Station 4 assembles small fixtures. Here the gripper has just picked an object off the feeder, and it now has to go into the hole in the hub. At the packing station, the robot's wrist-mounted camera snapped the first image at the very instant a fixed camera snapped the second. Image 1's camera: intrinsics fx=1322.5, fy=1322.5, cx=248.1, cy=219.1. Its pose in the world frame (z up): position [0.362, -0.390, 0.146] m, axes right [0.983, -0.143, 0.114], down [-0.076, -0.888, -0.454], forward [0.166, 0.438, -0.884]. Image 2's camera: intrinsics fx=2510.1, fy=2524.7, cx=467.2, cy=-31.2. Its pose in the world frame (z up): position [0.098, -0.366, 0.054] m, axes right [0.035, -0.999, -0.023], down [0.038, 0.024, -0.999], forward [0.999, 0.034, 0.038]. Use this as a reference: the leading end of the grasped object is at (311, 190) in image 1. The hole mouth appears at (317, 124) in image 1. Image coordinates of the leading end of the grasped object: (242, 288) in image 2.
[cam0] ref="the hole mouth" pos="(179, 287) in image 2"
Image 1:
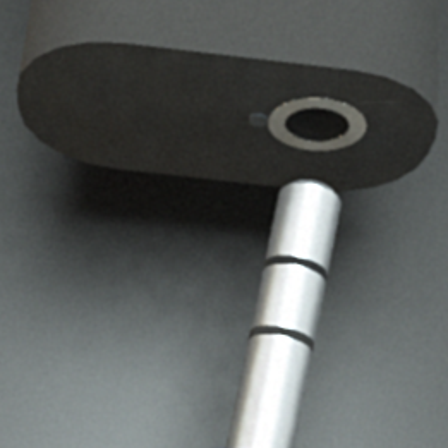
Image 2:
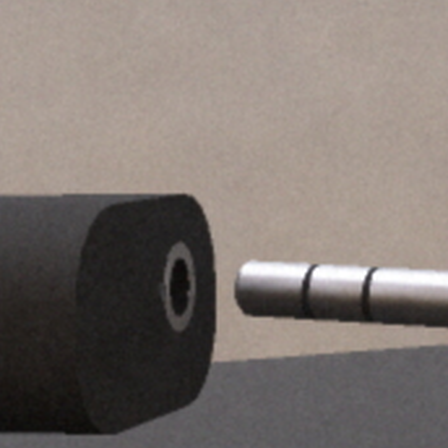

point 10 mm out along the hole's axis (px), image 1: (313, 208)
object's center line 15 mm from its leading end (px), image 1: (284, 324)
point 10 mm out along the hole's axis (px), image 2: (260, 286)
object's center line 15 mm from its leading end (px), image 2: (360, 294)
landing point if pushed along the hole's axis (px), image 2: (178, 288)
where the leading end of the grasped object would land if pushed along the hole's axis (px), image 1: (314, 125)

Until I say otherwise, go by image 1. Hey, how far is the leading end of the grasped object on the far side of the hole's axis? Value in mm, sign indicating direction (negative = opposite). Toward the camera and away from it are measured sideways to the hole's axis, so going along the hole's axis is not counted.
0.1

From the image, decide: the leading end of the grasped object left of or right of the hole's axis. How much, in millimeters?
0.2 mm left

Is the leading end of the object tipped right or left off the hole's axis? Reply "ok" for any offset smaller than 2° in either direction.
right

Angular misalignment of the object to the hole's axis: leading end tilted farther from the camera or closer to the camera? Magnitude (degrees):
1° closer
